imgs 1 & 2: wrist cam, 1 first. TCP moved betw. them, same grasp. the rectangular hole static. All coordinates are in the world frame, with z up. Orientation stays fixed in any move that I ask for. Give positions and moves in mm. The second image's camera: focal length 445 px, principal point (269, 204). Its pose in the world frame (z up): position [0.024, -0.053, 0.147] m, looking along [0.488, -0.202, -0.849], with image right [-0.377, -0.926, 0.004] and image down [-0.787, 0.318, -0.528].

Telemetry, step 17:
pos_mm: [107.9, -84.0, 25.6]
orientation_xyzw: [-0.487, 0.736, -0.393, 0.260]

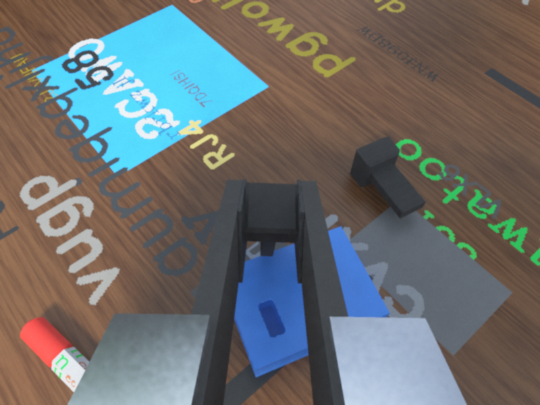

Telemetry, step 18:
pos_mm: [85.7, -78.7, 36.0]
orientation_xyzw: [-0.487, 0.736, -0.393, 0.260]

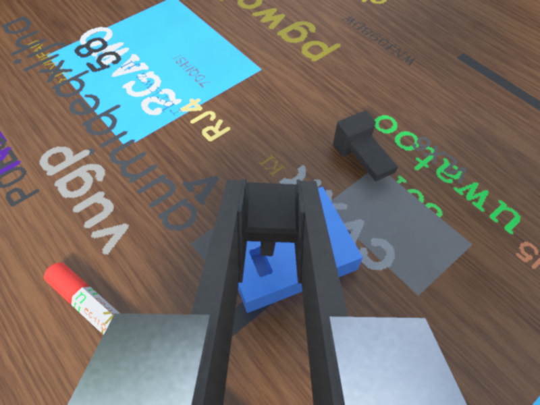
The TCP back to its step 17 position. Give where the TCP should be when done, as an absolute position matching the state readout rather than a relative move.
[107.9, -84.0, 25.6]
